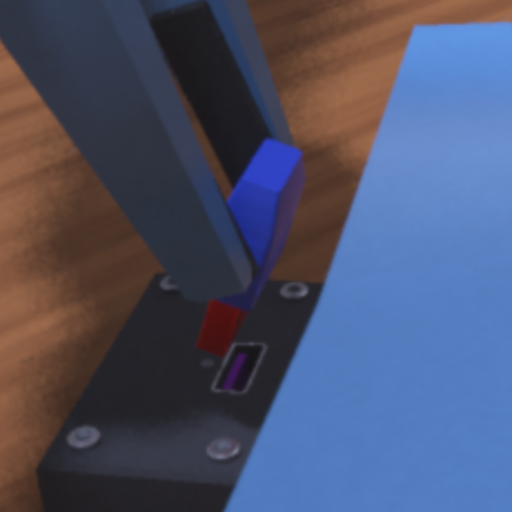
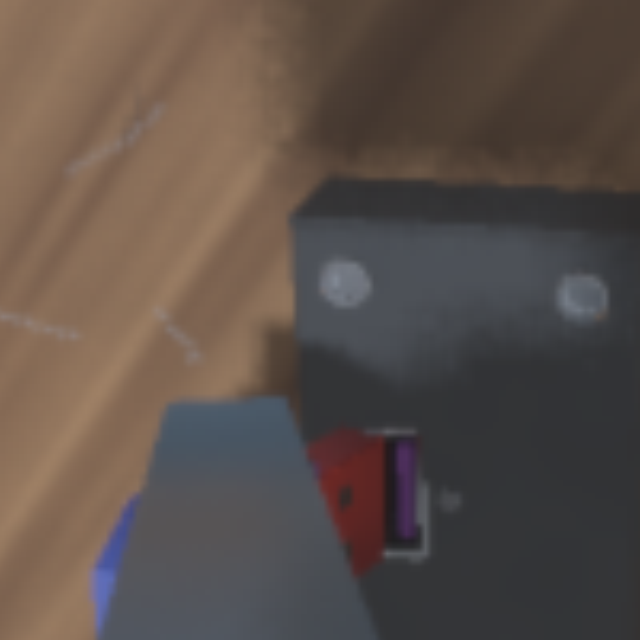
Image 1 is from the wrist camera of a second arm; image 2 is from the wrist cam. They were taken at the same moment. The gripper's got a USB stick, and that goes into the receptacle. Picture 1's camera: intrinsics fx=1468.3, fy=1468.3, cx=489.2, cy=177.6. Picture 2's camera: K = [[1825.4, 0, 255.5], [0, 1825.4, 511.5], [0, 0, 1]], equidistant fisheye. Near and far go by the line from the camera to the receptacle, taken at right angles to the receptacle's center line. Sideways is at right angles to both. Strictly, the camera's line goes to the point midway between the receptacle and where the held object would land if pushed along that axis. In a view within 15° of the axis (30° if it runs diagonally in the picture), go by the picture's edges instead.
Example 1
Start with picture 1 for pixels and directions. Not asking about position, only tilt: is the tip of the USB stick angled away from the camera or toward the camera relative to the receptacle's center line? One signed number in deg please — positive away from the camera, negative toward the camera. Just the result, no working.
8

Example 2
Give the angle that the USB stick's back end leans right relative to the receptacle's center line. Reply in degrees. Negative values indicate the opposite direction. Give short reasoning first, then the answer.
Tip at (222, 330)
30 mm back along its center line: (270, 173)
If it were straight, that would be at (202, 156)
The difference has a component of 64.9 px right
At about 7.13 px/mm, that's 64.9 / 7.13 = 9.1 mm
Its back end leans asin(9.1 / 30) = 18° that way, so its tip points left
Answer: 18

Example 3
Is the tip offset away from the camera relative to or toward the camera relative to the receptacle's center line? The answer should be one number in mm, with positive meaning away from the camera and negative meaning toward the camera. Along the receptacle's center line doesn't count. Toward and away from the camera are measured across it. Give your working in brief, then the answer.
Picture 1: tip at (222, 330), receptacle at (239, 367)
Picture 2: tip at (363, 493), receptacle at (394, 494)
Let g be the gap along the axis, d the offset away from picture 1's camera, and s the offset to the right in picture 1
s ≈ -2.0 mm
In picture 1 it looks 5.9 mm out along the axis: 0.82 g + 0.58 d = 5.9
In picture 2 it looks -2.4 mm across the axis (right is positive): 0.73 d - 0.68 s = -2.4
Solving: g = 10.8 mm, d = -5.2 mm
Answer: -5.2

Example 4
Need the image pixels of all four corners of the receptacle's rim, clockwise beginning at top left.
(235, 343), (265, 345), (244, 392), (213, 389)

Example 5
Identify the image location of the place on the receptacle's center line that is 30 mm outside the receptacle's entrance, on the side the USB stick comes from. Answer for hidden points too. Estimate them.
(222, 203)

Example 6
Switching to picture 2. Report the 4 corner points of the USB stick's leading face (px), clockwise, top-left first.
(341, 424), (384, 436), (384, 560), (343, 547)

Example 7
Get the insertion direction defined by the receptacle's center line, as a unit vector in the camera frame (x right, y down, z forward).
[0.31, -0.45, 0.83]

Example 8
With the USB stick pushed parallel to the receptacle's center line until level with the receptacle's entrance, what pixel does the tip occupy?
(394, 440)

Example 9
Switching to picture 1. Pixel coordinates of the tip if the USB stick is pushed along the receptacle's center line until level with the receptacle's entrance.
(228, 388)
